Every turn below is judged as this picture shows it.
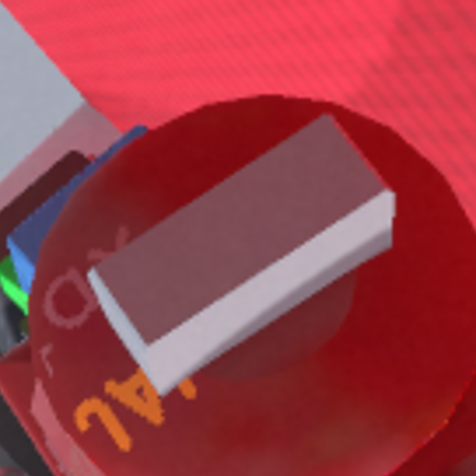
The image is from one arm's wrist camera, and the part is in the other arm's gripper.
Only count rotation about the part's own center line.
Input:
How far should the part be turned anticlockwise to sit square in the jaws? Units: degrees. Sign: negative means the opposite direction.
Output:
9
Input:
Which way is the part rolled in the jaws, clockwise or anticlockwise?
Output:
Clockwise
